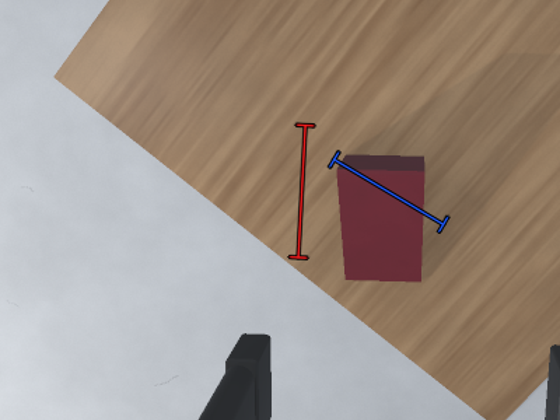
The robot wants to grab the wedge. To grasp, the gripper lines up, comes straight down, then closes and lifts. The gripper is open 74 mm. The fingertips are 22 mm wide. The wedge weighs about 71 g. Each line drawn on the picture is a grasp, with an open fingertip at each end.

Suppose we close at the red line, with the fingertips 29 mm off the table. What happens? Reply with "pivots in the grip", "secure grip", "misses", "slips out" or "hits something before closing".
misses
